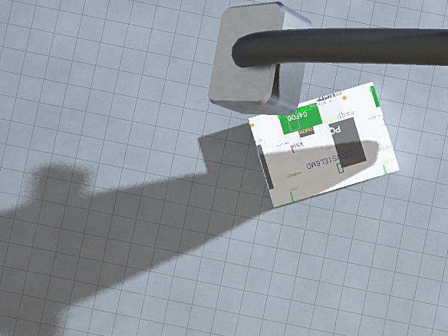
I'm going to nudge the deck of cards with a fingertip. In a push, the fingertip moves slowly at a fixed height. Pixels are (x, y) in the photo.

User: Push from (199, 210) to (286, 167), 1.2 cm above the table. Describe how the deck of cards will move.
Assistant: It slides along with almost no turn.
